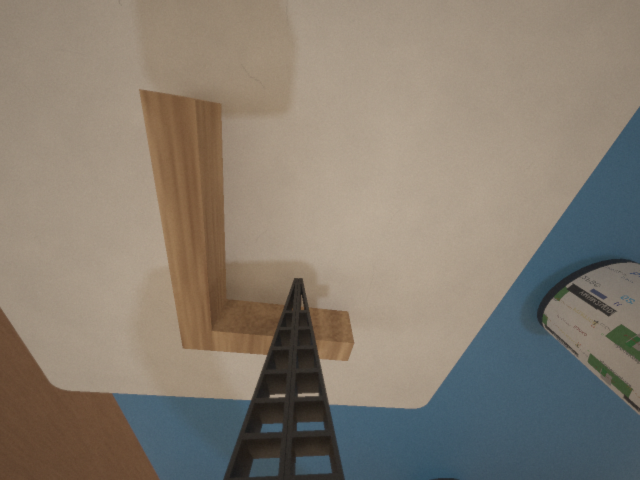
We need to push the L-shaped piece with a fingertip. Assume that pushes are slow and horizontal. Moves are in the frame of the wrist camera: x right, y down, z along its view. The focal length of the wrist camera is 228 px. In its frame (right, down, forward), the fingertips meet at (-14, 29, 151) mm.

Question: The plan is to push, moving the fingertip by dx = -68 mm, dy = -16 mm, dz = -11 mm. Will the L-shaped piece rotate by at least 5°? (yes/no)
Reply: no

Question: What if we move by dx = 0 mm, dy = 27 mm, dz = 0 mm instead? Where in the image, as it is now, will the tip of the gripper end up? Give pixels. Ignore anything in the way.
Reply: (298, 324)
